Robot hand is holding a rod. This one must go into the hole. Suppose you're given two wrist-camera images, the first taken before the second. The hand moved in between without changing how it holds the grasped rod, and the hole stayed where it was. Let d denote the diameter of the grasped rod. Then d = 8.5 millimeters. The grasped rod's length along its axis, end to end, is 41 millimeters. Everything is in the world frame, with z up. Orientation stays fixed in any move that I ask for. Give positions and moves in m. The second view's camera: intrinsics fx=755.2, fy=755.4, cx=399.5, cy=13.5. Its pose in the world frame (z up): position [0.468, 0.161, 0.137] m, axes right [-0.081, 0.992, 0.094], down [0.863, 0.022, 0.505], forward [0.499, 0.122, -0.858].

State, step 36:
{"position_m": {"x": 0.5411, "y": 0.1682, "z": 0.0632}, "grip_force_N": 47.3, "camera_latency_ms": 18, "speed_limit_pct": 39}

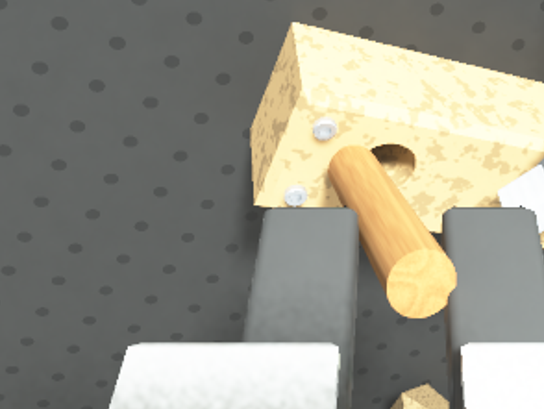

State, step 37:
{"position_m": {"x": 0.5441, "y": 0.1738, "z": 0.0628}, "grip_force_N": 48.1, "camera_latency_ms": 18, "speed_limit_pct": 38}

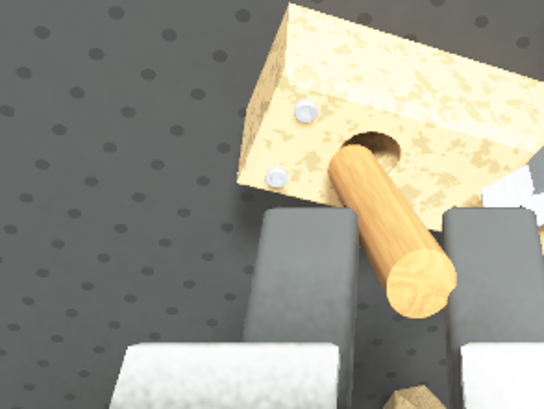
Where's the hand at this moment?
{"x": 0.5441, "y": 0.1738, "z": 0.0628}

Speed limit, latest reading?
38%
